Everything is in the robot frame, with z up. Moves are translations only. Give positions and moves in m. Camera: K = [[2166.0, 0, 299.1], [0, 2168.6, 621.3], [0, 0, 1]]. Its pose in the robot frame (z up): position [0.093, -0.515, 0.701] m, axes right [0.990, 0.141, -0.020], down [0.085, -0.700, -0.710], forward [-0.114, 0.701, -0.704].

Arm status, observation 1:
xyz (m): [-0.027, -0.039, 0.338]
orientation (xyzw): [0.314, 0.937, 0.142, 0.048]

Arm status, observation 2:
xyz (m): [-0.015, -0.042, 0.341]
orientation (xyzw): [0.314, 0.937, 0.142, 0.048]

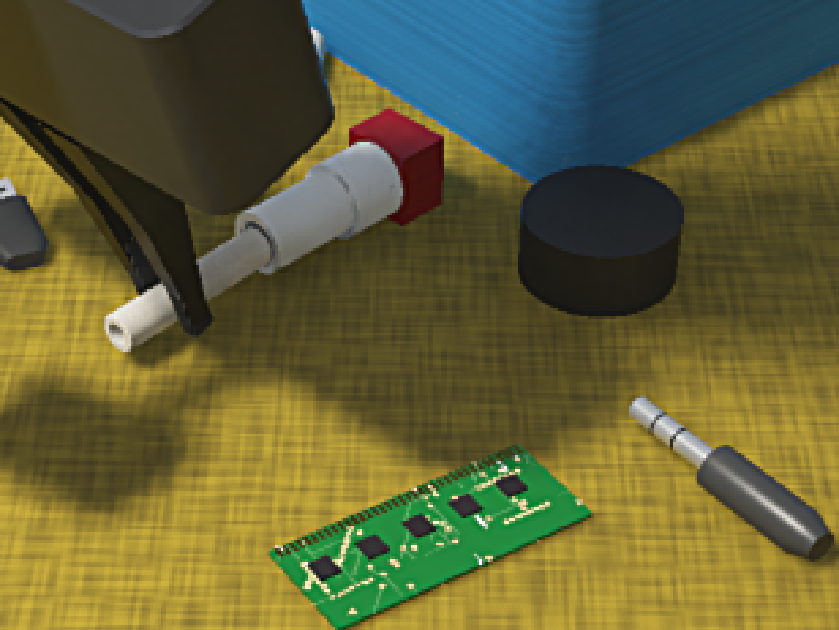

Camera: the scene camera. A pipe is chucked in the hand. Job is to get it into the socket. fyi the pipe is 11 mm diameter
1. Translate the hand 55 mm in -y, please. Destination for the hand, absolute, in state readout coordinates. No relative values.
[-0.015, -0.097, 0.341]
